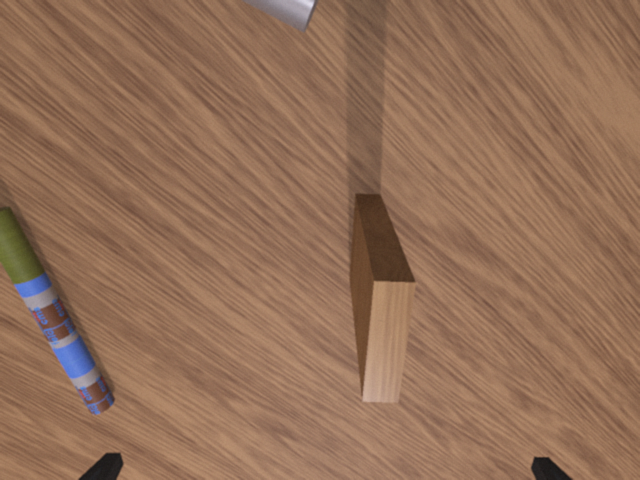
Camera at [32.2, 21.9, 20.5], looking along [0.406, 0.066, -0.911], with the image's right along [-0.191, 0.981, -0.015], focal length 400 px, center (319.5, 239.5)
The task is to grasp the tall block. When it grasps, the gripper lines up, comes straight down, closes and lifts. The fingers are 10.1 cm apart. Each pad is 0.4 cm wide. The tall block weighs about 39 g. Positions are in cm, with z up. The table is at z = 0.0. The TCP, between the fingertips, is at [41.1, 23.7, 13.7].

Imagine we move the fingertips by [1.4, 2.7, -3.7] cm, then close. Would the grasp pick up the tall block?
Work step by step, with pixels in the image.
Open fingertips: [248, 399] and [538, 401]
Their height above the table: 10.0 cm
Way in: clear.
Between the pads: nothing. They close 0.8 cm short of it.
Answer: No

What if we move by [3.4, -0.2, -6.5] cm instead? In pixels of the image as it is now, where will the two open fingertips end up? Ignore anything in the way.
[187, 373] and [422, 374]

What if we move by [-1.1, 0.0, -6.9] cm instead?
[203, 279] and [461, 280]

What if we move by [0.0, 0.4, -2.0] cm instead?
[166, 397] and [511, 400]
